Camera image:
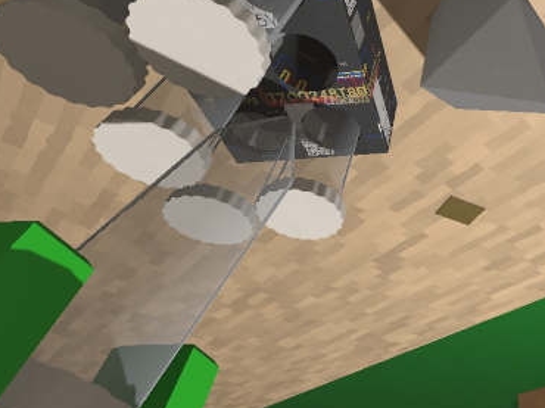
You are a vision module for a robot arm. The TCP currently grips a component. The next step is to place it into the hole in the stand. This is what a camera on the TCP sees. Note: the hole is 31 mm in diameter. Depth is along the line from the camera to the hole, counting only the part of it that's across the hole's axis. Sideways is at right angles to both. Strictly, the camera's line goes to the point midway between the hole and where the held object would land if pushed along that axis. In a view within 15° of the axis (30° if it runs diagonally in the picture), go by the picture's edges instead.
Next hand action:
Swing the component's rear end 9° right and 6° to the far side, pivoting on its tip. Move the component 4.2 mm left and 5.2 mm to the far side. Then guide it straight in.
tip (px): (285,124)
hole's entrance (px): (304,64)
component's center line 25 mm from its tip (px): (250,163)
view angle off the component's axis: 41°
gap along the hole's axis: 45.0 mm
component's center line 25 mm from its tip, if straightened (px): (260,173)
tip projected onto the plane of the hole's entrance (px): (317,61)
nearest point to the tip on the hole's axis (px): (270,127)
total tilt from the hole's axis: 11°
